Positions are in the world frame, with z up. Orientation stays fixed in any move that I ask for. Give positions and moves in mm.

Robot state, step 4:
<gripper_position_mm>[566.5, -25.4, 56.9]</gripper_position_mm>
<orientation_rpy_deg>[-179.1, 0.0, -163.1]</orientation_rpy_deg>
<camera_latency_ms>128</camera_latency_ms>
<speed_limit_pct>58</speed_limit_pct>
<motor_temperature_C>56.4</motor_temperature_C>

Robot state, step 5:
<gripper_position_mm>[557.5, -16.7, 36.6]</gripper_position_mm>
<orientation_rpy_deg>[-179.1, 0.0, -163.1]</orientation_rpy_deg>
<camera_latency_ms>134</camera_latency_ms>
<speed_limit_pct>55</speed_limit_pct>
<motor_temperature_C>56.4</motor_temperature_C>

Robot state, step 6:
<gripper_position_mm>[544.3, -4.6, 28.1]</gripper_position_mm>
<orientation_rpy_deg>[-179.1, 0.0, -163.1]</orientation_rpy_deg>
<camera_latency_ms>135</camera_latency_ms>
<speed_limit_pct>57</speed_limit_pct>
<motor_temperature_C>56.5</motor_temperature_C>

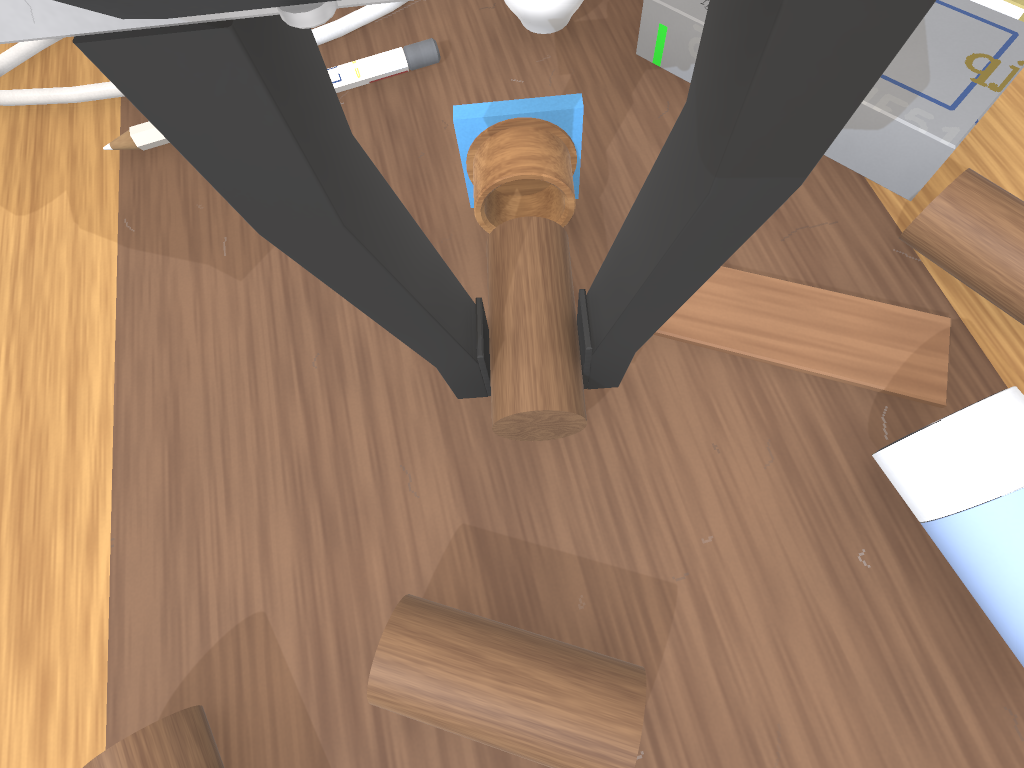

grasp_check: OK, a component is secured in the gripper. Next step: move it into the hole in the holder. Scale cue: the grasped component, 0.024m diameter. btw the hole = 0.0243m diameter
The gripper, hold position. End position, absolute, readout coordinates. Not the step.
[544.3, -4.6, 28.1]
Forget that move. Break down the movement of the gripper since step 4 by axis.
[-22.2, 20.8, -28.8]
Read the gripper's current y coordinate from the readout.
-4.6 mm
